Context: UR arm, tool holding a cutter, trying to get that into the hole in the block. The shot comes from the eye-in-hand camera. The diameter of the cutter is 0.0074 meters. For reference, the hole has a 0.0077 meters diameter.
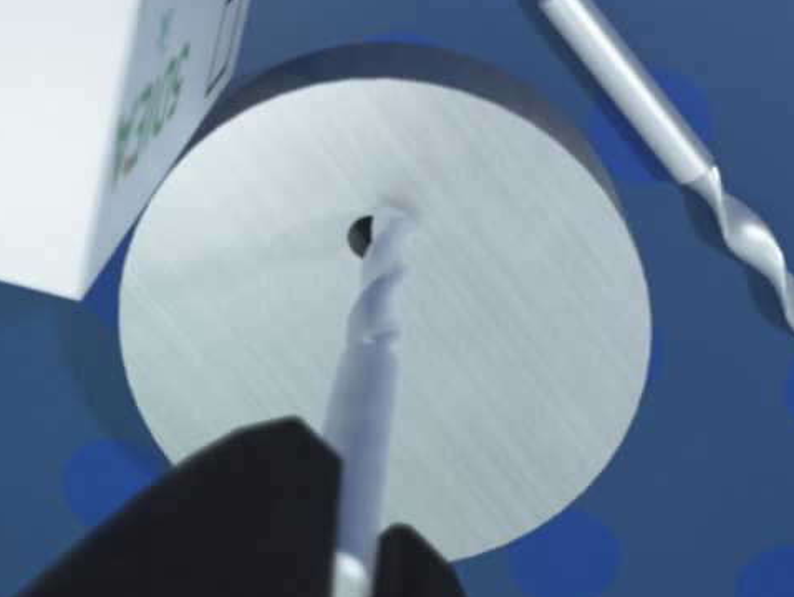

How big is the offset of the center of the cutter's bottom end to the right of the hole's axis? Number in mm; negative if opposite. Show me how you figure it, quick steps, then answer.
Leading end at (397, 220), hole at (371, 238)
Gap along the axis ≈ 2.0 mm
Pushed straight in, it lands at (397, 215)
Its miss has a component of 22.9 px to the right
Scale that way ≈ 6.37 px/mm
Offset = 22.9 / 6.37 = 3.6 mm
=> 3.6

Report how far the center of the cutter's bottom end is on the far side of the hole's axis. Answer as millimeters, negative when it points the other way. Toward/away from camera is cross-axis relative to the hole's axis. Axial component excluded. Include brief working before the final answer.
Leading end at (397, 220), hole at (371, 238)
Gap along the axis ≈ 2.0 mm
Pushed straight in, it lands at (397, 215)
Its miss has a component of 26.2 px nearer to the camera
Scale that way ≈ 5.95 px/mm
Offset = 26.2 / 5.95 = 4.4 mm
=> -4.4

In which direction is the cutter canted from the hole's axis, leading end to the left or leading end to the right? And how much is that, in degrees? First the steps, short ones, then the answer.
Leading end at (397, 220)
50 mm back along its center line: (368, 370)
If it were straight, that would be at (379, 382)
The difference has a component of 12.4 px to the left
At about 8.7 px/mm, that's 12.4 / 8.7 = 1.4 mm
Its tail end leans asin(1.4 / 50) = 2° that way, so its leading end points to the right
=> 2° right

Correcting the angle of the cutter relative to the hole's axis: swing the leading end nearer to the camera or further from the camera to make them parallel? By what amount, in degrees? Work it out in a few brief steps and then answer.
If it were straight, the cutter would be seen about 22° from end-on
It's seen about 20° from end-on
Its tail end leans 22 - 20 = 2° nearer to the camera, so its leading end points further from the camera
=> 2° nearer

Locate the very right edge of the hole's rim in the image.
(396, 241)

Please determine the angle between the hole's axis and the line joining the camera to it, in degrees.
23

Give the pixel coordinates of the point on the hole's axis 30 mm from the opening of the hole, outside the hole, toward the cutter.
(357, 325)

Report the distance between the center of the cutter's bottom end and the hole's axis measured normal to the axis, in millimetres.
5.7
